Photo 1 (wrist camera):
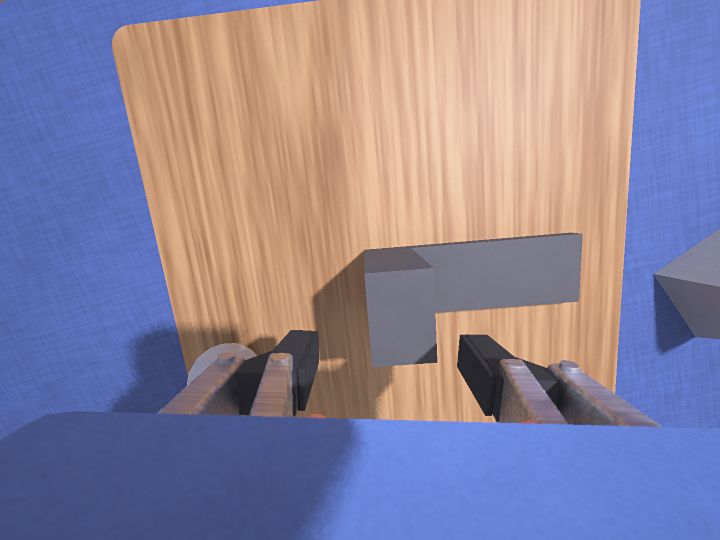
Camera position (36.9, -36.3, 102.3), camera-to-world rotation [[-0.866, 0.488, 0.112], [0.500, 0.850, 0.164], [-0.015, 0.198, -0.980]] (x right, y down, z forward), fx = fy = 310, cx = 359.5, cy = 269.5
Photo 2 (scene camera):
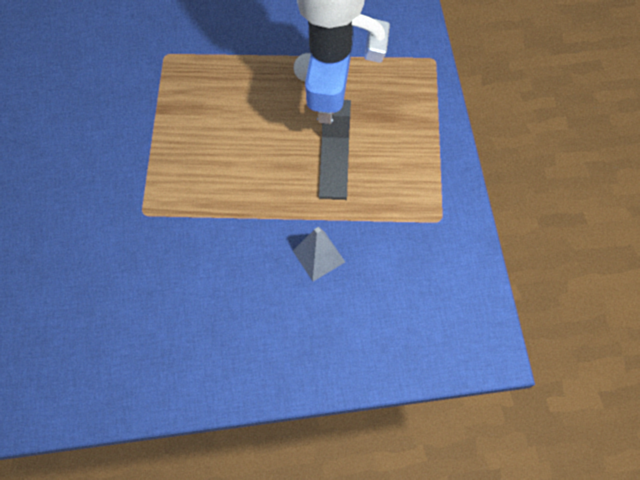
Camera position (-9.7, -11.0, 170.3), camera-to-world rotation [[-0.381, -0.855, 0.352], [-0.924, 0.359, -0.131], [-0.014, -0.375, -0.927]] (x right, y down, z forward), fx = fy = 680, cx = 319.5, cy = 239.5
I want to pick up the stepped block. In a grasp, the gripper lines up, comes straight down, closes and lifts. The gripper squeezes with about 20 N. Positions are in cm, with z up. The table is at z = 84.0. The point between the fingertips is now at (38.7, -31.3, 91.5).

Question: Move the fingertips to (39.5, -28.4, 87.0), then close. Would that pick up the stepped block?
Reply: No

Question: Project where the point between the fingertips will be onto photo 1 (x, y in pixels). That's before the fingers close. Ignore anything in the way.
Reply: (394, 361)

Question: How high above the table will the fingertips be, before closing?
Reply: 3.0 cm
